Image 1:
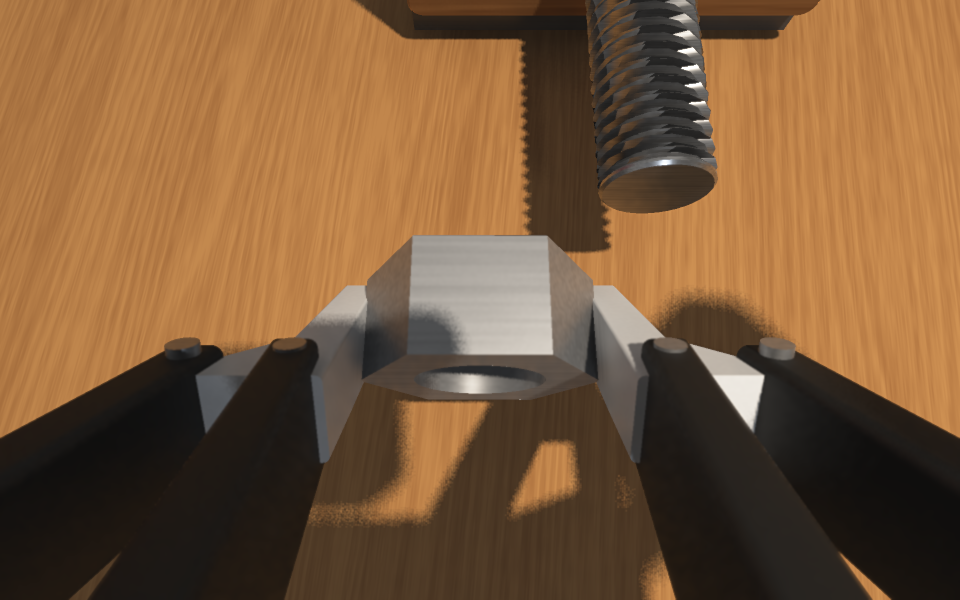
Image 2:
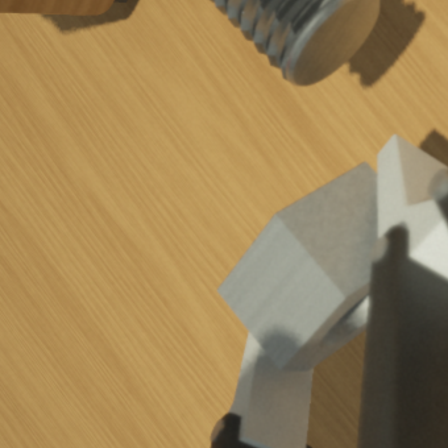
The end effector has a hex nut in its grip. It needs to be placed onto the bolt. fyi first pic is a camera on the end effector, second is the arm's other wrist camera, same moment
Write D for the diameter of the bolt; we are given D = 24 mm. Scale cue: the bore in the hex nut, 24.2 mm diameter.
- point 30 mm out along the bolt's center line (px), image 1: (670, 336)
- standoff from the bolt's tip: 18 mm
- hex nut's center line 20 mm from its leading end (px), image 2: (365, 307)
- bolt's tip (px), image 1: (656, 191)
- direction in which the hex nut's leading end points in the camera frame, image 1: [0.00, -0.94, 0.35]
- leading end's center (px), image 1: (480, 278)
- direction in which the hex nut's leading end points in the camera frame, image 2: [-0.64, -0.74, 0.21]
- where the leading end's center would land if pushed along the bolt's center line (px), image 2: (247, 174)
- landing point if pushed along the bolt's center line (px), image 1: (480, 195)
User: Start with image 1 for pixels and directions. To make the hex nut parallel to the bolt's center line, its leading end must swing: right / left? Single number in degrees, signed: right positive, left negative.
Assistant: 0.8
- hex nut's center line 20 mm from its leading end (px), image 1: (479, 378)
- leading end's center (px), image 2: (304, 235)
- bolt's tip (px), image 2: (337, 42)
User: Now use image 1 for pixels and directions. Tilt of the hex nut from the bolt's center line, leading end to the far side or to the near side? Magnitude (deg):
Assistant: far side, 4.8°
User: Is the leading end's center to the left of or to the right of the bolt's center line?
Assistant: left
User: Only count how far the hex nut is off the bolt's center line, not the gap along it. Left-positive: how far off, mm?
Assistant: 36 mm
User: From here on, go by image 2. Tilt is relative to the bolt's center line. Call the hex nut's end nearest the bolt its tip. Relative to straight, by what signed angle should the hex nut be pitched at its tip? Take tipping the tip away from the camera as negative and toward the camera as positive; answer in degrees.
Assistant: +4.3°
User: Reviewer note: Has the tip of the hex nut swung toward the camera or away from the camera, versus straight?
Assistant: The tip has swung 4.3° away from the camera.
